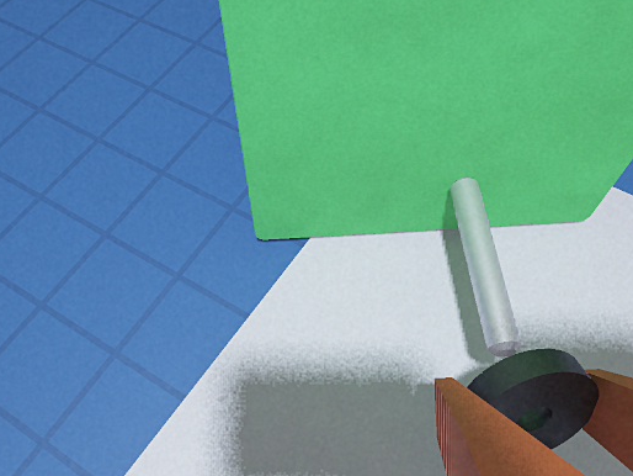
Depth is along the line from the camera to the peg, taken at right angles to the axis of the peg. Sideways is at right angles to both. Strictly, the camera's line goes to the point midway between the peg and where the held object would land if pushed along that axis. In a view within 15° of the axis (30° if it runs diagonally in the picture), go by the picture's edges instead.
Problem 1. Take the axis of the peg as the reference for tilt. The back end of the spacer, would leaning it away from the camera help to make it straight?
Yes
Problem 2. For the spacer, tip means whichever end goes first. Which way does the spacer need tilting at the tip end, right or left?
Right
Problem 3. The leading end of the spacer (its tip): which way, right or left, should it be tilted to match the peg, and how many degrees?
Right, 16.4°
